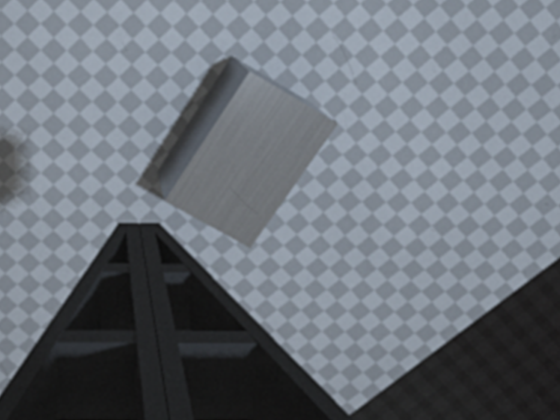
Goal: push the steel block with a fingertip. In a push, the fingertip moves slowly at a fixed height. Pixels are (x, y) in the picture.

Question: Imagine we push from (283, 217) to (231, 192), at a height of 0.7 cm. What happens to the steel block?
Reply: It slides, and turns clockwise by about 30° (seen from above).
